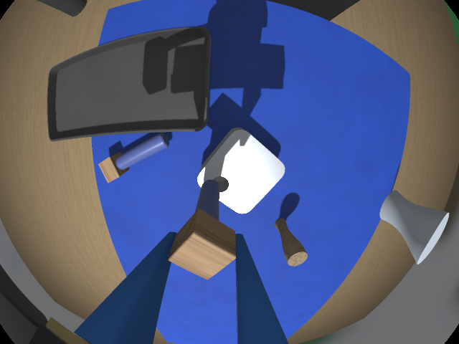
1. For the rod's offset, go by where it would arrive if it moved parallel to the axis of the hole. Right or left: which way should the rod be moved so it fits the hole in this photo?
right

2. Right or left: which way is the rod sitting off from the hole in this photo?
left

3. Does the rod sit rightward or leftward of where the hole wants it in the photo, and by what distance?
Leftward, 9.3 mm
